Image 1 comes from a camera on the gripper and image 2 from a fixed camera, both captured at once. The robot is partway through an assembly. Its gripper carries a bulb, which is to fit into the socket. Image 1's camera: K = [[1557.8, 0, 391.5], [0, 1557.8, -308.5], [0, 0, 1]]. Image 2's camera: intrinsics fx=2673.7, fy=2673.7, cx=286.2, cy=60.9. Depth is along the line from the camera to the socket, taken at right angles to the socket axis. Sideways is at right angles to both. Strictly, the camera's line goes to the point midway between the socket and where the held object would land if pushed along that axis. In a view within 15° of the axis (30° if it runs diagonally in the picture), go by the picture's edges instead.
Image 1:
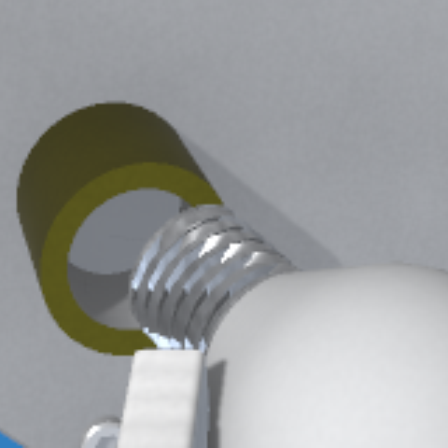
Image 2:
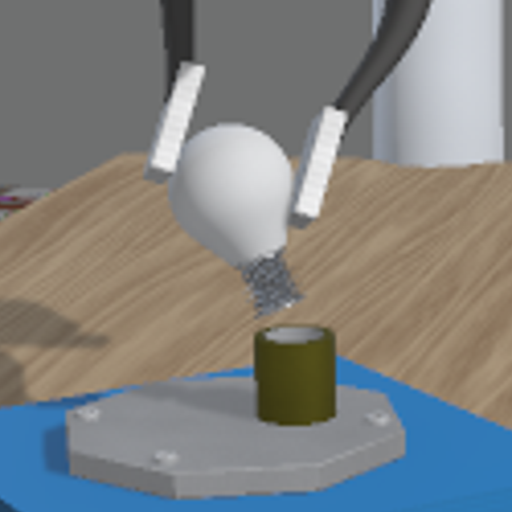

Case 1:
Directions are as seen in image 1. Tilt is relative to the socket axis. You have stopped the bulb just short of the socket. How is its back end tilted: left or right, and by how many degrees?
Right, 13.6°

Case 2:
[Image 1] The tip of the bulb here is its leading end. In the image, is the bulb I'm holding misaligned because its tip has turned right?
No

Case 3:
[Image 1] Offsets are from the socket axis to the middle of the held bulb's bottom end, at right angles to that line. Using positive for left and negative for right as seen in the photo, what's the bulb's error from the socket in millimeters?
-3.6 mm

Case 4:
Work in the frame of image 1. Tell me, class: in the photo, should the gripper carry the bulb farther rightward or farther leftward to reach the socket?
It should carry it farther leftward.

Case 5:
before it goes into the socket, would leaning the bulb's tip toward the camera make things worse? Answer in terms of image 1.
yes

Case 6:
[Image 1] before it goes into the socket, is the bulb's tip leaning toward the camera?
yes
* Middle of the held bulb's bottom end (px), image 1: (185, 266)
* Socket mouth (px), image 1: (139, 259)
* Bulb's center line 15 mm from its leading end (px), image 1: (273, 349)
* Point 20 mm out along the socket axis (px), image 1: (181, 347)
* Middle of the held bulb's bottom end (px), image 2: (280, 308)
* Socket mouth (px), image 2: (294, 334)
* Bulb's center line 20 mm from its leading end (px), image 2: (249, 233)
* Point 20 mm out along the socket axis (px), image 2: (291, 255)
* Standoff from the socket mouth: 7.0 mm
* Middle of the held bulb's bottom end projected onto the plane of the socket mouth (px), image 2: (281, 336)
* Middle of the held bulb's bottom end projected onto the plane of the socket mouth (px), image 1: (170, 238)

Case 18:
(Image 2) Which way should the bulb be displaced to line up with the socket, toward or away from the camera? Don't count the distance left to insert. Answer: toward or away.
away

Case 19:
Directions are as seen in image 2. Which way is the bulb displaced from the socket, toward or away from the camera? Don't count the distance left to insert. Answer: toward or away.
toward
